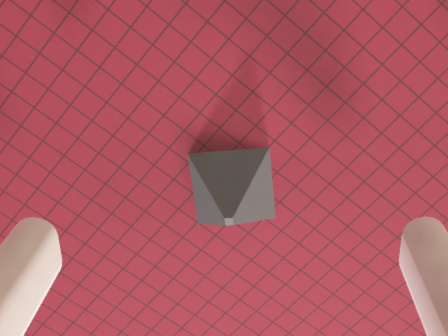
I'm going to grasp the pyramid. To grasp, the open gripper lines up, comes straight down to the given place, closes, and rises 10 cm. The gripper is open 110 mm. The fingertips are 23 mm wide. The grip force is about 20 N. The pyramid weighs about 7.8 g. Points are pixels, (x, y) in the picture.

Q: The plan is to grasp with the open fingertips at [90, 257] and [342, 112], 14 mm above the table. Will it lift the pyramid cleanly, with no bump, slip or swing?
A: No.
